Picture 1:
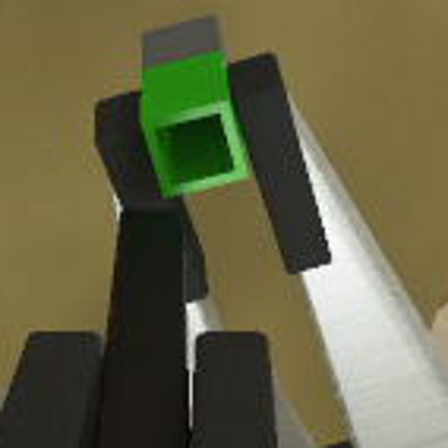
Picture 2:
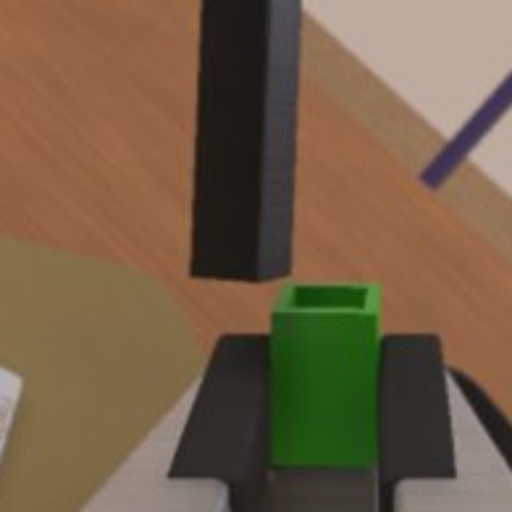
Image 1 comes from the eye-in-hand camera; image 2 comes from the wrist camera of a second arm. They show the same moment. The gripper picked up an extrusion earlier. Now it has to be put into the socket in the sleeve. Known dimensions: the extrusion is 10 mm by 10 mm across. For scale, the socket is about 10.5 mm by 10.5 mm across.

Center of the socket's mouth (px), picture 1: [195, 150]
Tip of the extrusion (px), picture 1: [150, 239]
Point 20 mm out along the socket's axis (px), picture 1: [199, 212]
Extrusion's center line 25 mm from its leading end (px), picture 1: [147, 308]
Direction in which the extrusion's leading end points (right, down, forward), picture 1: [-0.07, -0.26, 0.96]
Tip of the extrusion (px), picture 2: [241, 276]
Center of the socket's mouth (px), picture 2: [328, 297]
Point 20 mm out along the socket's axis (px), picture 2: [327, 153]
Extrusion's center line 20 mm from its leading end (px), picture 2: [247, 119]
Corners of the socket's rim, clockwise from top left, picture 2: [294, 286], [368, 287], [364, 309], [285, 308]
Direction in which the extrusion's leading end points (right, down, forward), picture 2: [-0.04, 1.00, -0.03]
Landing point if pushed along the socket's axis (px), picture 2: [242, 319]
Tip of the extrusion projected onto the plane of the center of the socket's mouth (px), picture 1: [151, 221]
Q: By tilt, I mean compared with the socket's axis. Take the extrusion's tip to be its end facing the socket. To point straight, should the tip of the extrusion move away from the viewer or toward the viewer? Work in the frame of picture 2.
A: away
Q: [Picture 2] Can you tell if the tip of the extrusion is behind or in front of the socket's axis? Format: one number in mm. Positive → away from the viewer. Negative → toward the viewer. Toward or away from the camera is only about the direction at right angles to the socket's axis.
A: -9
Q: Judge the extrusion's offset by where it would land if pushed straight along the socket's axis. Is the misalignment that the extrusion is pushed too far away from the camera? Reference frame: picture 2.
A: No
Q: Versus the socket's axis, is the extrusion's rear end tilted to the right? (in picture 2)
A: Yes
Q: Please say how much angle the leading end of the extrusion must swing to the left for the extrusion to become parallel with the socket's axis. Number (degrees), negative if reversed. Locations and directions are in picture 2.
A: -3
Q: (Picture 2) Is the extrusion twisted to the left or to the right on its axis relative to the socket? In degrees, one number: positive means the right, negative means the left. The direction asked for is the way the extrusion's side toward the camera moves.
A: -18
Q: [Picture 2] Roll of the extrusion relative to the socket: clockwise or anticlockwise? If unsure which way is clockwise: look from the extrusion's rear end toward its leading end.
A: Clockwise
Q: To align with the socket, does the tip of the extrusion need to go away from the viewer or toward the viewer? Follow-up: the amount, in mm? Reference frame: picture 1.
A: 13 mm toward
